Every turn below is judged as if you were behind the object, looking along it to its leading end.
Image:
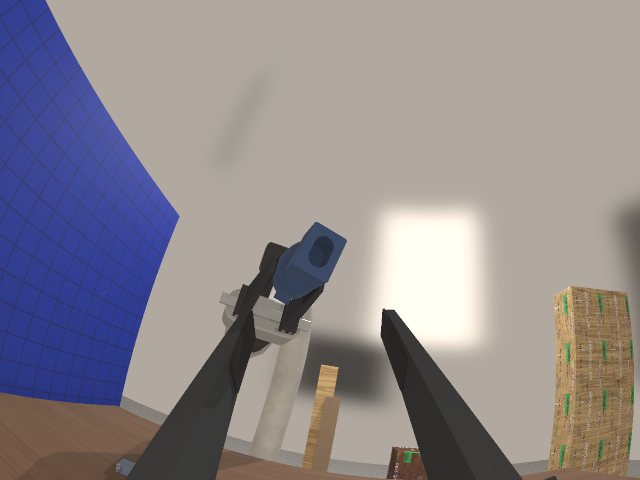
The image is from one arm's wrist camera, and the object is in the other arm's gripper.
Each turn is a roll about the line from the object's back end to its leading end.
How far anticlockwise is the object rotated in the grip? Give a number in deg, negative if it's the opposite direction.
10.4
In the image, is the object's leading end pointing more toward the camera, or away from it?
Toward
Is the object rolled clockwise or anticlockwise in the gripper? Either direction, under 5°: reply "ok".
Anticlockwise
